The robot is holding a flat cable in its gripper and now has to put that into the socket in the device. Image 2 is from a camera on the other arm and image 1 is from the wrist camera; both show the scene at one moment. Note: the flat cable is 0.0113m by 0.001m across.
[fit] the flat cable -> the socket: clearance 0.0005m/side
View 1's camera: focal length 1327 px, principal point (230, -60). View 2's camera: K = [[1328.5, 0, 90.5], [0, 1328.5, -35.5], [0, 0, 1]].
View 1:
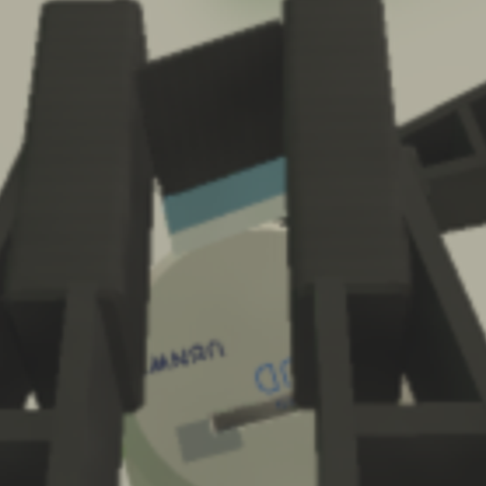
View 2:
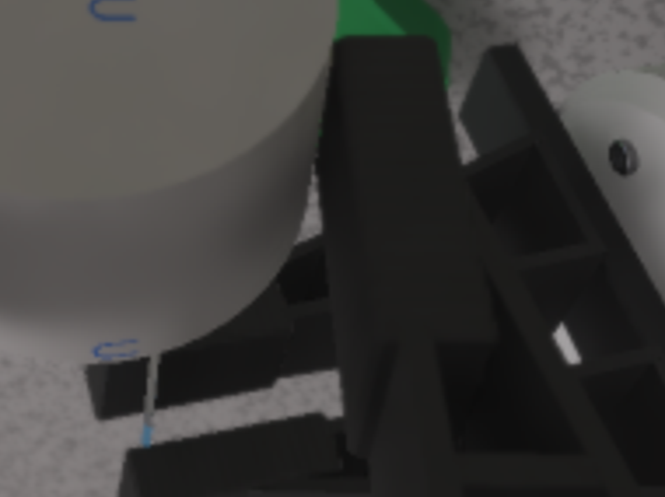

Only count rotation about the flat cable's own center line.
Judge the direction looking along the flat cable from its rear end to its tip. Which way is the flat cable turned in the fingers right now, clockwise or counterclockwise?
Counterclockwise
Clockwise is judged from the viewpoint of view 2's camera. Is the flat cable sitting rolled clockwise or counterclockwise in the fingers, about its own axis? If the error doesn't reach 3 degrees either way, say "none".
Clockwise
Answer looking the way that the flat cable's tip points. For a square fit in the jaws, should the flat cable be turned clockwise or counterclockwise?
Clockwise
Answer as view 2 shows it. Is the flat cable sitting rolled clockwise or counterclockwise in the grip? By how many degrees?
20 degrees clockwise
